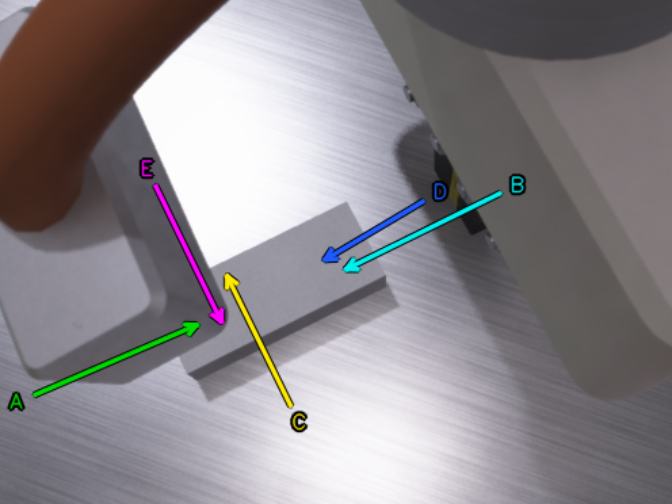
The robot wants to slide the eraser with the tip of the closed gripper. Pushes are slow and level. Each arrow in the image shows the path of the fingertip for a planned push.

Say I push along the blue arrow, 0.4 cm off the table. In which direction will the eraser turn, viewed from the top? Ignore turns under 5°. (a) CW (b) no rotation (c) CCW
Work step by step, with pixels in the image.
The push goes from [423, 201] to [325, 259].
In the image, it goes mostly left.
The center of mass is at [271, 291].
The push's line passes through the center of mass.
Pushing left, through the center of mass, slides it with almost no turn.
Answer: b
